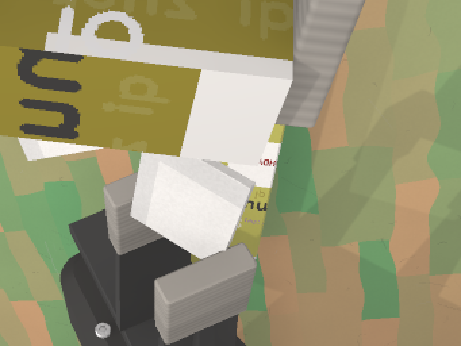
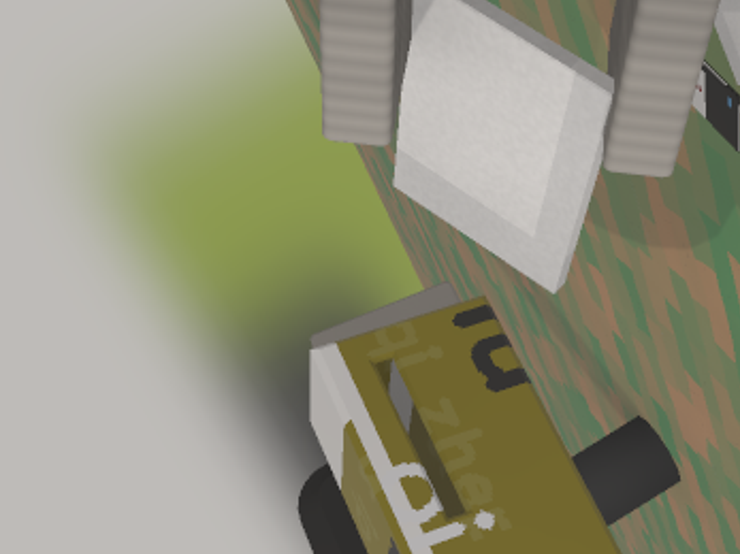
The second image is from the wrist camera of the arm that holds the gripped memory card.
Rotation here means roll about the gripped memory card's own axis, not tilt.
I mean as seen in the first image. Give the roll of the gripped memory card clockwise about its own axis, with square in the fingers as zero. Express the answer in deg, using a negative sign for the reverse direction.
-31.2
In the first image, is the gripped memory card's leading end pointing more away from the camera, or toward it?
Toward
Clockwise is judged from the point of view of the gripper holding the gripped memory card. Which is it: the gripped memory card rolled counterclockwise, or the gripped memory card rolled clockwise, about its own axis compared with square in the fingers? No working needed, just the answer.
Clockwise
